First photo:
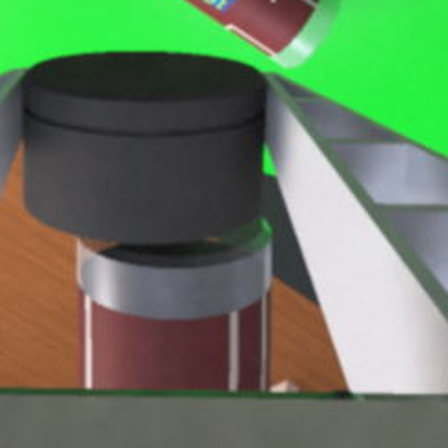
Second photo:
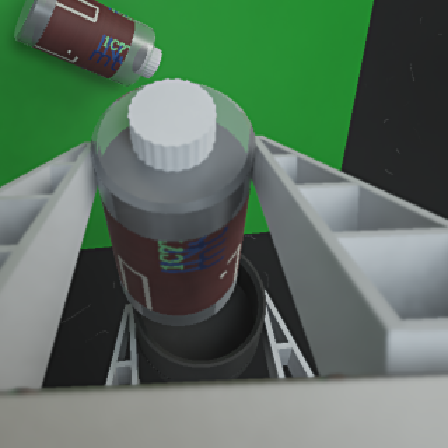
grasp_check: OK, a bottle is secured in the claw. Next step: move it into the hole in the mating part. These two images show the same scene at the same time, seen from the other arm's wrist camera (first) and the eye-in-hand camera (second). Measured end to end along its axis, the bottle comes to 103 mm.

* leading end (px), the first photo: (173, 221)
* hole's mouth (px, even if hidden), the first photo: (143, 194)
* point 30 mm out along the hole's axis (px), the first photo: (141, 310)
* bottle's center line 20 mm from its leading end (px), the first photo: (173, 296)
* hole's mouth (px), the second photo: (199, 297)
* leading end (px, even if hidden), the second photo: (178, 268)
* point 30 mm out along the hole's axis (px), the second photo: (201, 264)
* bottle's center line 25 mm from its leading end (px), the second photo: (177, 241)
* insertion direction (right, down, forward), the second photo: [0.00, 0.68, 0.73]
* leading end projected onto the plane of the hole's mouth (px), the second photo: (178, 280)
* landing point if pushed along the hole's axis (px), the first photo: (174, 181)
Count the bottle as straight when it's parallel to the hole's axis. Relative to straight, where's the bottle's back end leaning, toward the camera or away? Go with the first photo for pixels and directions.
It's leaning toward the camera.
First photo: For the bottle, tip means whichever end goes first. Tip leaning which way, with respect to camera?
Away from the camera.
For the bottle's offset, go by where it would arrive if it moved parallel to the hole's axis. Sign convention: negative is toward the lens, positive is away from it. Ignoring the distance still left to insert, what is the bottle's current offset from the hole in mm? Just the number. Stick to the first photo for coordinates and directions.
9
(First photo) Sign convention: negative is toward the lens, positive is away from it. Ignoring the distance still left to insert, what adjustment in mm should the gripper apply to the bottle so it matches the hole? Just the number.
-9
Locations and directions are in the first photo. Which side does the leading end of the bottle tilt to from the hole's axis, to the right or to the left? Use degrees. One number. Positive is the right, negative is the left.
-1
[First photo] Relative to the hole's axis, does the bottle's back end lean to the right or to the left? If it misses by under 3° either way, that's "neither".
neither
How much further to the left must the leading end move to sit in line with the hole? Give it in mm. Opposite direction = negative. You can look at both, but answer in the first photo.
8
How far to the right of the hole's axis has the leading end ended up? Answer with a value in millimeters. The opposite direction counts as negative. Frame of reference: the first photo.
8
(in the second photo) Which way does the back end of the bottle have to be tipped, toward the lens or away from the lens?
Away from the lens
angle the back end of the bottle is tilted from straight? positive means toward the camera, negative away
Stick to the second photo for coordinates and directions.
+3°
